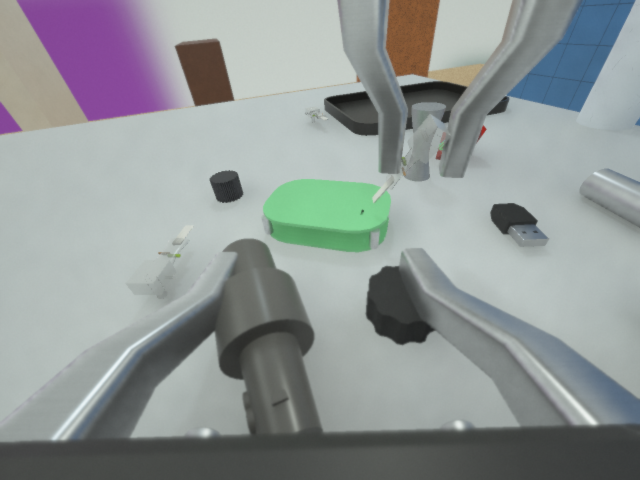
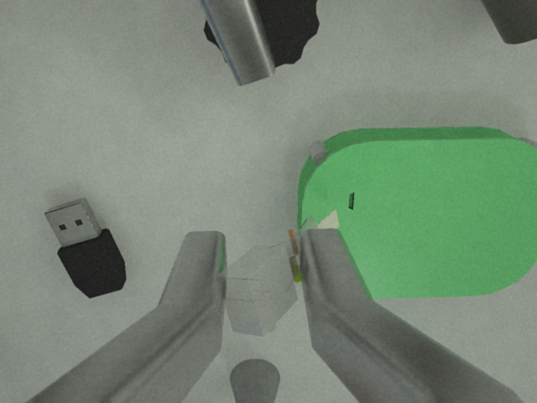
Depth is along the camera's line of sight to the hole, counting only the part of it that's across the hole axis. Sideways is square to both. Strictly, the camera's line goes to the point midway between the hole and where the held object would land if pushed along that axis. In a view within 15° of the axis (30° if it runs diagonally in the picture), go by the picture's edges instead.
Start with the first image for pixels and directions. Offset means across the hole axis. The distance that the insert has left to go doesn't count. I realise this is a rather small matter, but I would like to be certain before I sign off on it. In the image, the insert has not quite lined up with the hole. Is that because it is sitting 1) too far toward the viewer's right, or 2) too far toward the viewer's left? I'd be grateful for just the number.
1

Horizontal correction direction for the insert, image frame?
left

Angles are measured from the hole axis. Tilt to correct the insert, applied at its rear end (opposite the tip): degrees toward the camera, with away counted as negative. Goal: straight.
-3°

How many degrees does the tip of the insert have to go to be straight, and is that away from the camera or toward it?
3°, toward the camera

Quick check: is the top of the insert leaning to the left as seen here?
No.

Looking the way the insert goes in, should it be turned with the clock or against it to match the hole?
With it

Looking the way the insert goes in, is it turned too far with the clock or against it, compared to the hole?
Against it

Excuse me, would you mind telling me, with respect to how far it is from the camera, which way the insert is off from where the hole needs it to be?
Too far from the camera
